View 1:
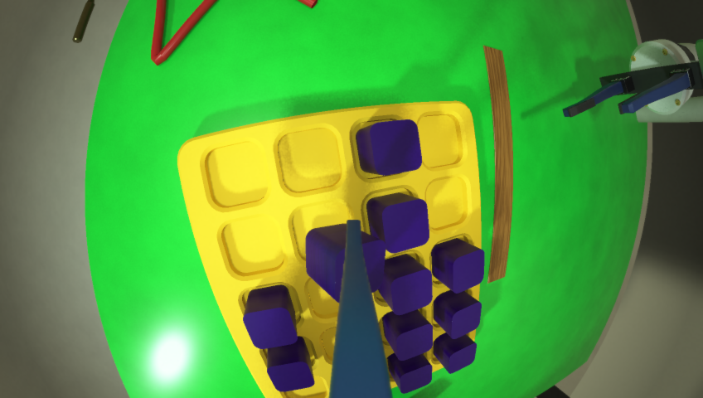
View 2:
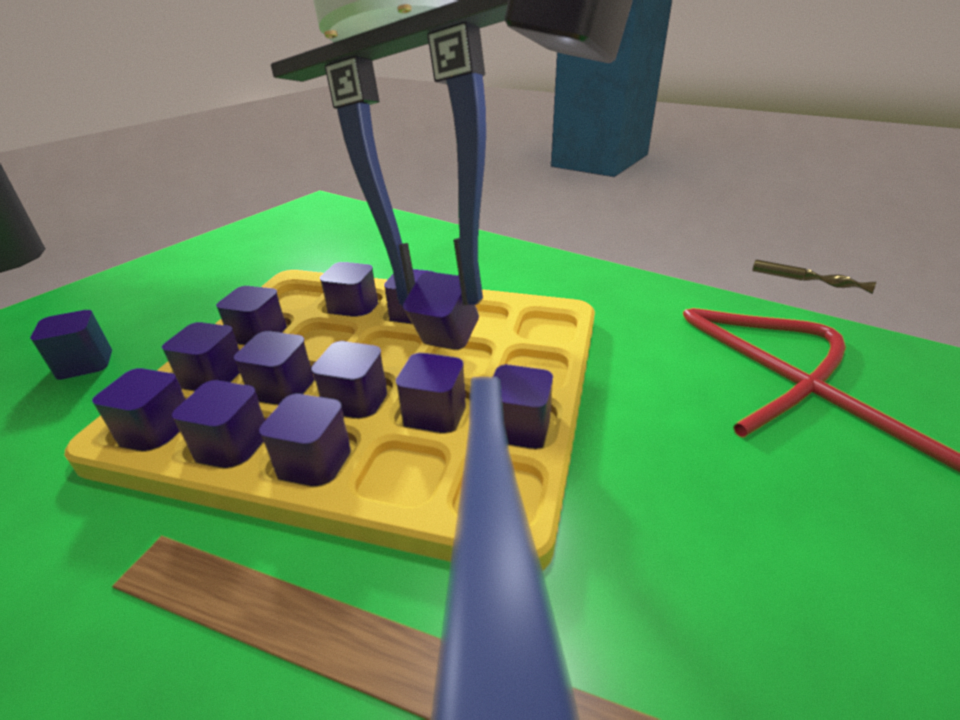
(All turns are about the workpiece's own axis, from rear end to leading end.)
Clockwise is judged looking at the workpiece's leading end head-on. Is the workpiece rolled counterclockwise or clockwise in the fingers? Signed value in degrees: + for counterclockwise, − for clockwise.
6
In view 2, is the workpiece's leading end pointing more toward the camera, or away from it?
away
